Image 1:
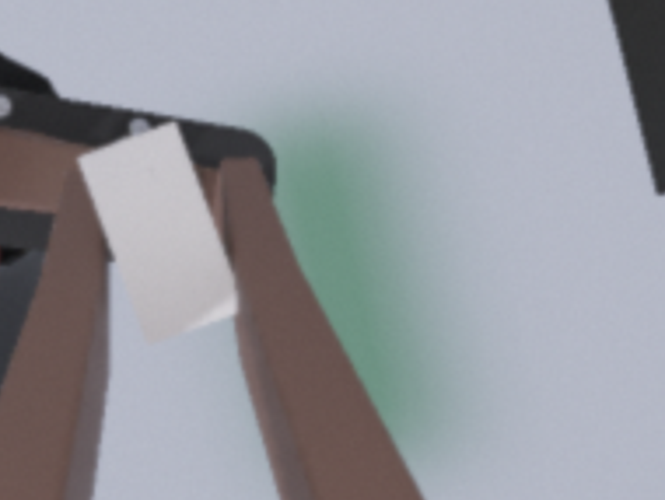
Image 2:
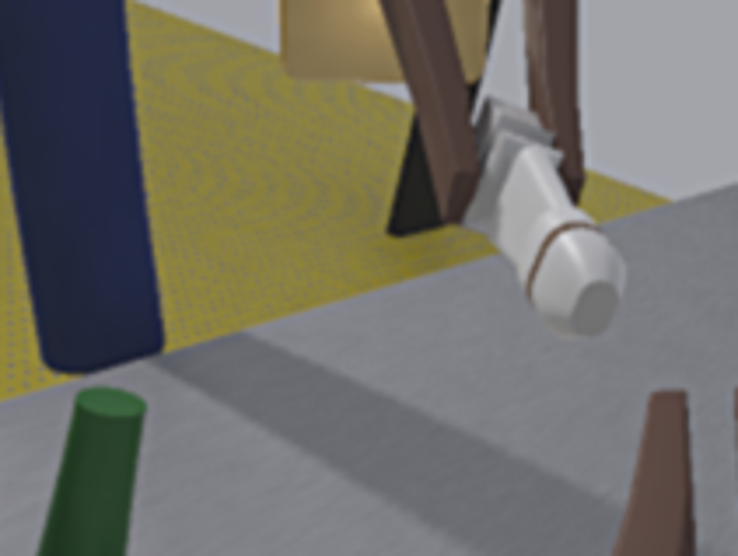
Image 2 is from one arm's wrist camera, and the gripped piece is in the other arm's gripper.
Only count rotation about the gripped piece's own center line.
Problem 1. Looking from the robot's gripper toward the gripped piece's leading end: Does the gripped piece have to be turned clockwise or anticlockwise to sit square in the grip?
Clockwise
